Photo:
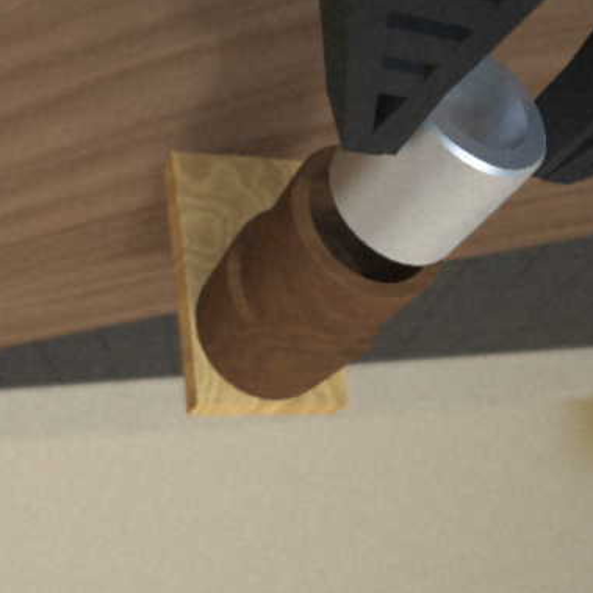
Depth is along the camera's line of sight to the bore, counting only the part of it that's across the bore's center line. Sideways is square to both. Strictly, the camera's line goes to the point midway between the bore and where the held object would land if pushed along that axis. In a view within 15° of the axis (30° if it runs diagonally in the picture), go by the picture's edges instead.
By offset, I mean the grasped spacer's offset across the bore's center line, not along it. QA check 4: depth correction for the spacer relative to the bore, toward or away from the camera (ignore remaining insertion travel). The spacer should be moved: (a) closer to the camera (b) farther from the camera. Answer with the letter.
b

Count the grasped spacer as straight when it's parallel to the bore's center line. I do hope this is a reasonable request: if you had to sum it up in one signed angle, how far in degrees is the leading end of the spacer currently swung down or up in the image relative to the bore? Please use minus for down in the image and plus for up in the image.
-2°

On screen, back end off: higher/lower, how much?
Higher, 2°
